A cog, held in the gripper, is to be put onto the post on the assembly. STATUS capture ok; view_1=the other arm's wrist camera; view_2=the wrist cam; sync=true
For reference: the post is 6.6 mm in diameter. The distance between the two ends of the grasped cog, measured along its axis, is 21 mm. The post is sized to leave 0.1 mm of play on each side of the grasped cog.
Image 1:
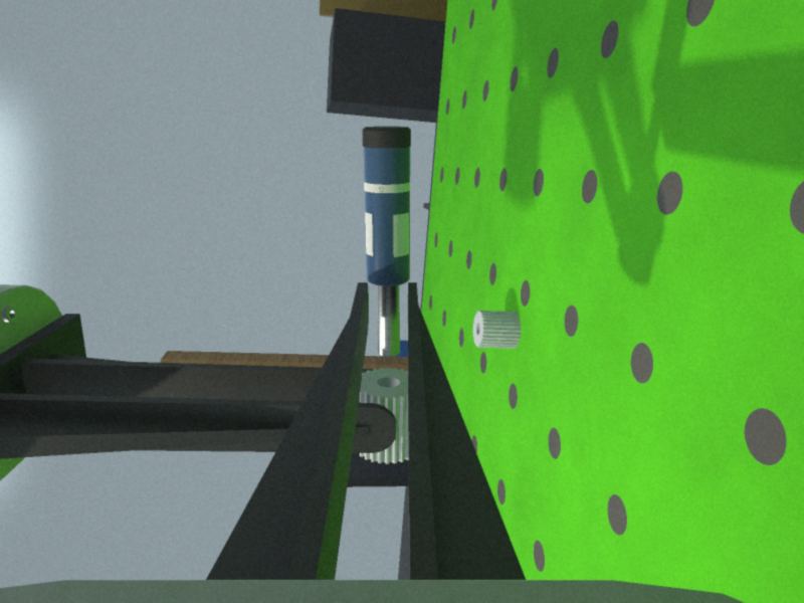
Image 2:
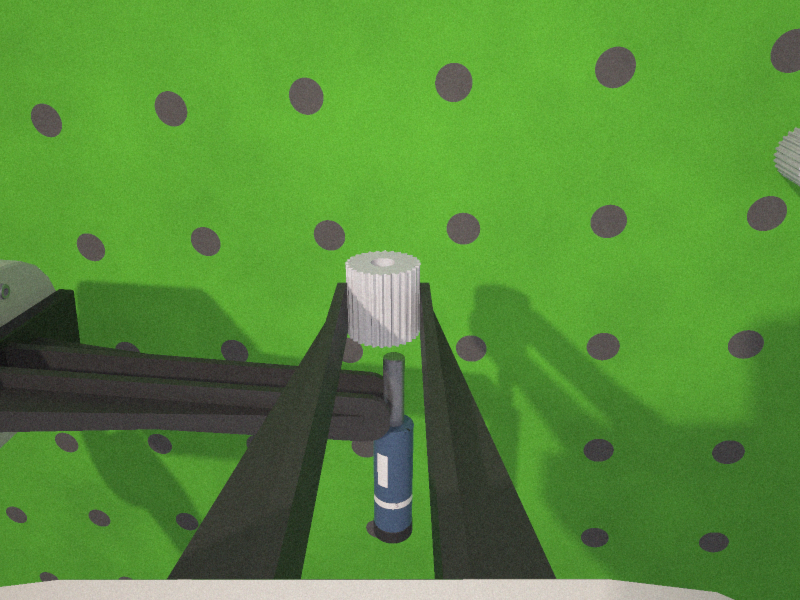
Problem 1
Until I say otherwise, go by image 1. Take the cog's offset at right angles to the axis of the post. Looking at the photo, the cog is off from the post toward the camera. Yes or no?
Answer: Yes
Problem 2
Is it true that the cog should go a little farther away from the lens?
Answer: Yes
